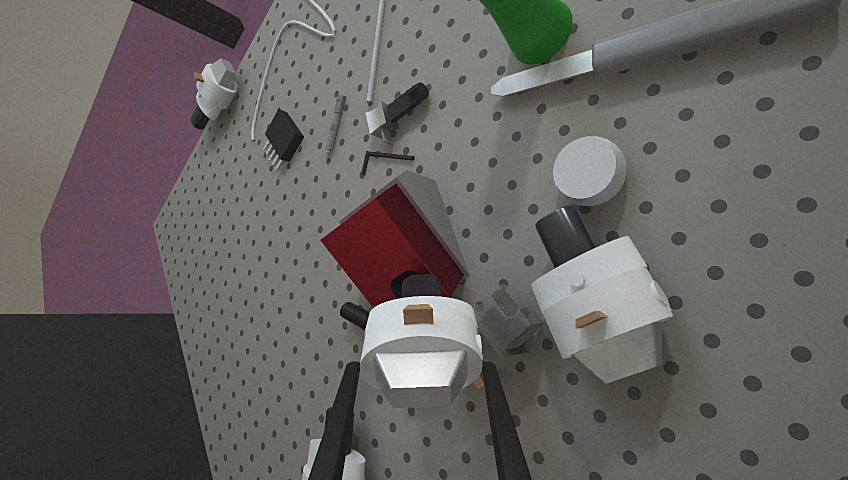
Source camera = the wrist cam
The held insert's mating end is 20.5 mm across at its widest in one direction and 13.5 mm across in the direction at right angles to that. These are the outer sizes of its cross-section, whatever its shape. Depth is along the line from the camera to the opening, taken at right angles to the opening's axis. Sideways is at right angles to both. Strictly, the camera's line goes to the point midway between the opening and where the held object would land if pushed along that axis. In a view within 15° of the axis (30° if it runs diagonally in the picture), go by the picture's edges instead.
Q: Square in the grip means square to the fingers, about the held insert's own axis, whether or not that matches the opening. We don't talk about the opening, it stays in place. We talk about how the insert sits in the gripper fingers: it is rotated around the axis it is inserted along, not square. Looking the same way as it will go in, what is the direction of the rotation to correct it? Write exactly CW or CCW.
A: CW
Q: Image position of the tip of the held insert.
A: (421, 285)
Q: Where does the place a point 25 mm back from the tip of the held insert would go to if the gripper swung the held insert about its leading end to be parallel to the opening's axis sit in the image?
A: (402, 310)
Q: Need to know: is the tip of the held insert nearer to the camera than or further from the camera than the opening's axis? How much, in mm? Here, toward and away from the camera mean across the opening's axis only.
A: 10.1 mm nearer
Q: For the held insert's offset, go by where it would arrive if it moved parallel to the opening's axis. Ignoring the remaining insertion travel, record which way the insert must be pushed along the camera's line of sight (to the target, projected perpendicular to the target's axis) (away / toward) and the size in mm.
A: Away, 10.1 mm
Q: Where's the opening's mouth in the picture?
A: (408, 286)
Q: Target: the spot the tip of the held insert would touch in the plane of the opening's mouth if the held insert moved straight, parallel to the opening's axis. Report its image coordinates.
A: (425, 280)
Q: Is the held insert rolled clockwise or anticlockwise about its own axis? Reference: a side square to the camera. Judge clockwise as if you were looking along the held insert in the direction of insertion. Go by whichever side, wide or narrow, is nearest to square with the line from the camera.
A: Anticlockwise
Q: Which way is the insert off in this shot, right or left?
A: It's off to the right.
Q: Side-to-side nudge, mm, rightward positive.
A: -5.0 mm
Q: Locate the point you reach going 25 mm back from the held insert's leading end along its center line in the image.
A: (421, 313)
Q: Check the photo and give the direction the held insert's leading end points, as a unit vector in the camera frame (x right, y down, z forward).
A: [0.00, -0.45, 0.89]
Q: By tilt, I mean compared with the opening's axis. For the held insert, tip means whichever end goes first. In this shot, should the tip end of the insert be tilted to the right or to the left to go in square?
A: It should be tilted to the right.
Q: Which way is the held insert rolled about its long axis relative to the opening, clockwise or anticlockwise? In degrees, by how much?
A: 36.8° clockwise
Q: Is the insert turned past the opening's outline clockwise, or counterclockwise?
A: clockwise
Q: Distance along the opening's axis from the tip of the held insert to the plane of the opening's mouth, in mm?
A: 5.4 mm
